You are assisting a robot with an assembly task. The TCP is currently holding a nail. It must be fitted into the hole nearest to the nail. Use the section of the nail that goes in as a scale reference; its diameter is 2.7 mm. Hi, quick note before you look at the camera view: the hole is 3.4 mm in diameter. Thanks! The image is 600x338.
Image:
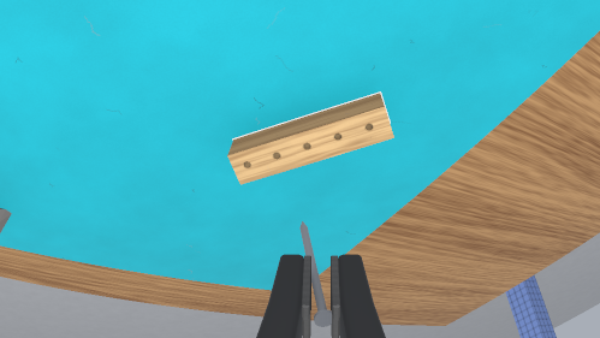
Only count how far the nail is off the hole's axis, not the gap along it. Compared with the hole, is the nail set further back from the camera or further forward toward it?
Further back
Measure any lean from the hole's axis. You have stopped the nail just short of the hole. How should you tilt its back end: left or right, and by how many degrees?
Left, 8.5°
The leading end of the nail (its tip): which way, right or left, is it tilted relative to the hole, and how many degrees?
Left, 8.5°
